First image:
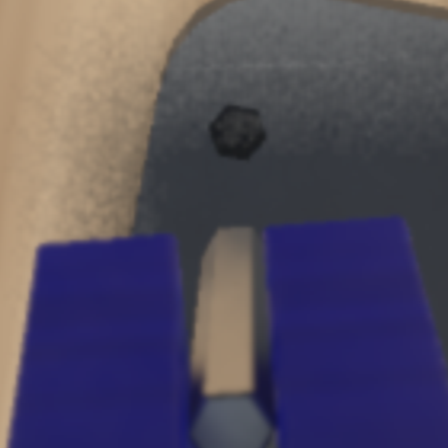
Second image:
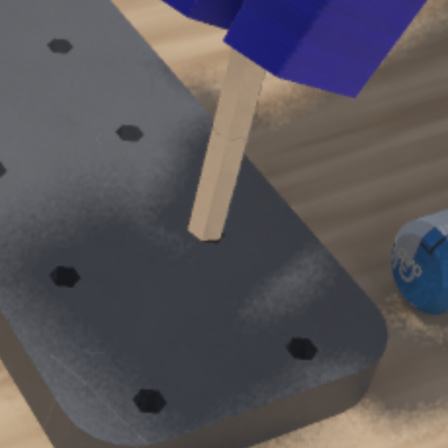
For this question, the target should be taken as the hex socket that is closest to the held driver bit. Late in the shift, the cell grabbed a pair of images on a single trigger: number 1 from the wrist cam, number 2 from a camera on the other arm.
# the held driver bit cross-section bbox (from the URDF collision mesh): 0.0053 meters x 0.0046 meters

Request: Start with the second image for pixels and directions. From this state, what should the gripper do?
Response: Turn the held driver bit 15 degrees clockwise, as seen from its back end. Shift the held driver bit 2.3 mm left and 1.9 mm toward the camera. Then push it straight in.
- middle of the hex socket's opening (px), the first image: (237, 132)
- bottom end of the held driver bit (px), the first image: (236, 255)
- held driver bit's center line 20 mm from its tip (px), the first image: (234, 322)
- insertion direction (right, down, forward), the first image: [0.03, -0.28, 0.96]
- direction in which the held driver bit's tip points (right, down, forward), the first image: [0.05, -0.27, 0.96]
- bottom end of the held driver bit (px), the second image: (205, 229)
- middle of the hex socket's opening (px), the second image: (149, 401)
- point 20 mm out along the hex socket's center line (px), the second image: (169, 316)
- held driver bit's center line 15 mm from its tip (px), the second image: (227, 146)
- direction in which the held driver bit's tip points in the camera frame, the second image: [-0.07, 0.60, 0.80]
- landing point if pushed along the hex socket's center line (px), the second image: (165, 395)
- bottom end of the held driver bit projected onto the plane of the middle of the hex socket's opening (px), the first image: (231, 162)
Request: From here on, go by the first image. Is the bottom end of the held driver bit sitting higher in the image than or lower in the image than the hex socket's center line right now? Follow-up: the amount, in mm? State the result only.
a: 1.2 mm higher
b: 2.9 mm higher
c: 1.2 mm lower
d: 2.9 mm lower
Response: d
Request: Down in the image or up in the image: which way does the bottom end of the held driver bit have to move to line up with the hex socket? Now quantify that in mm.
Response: up, 2.9 mm
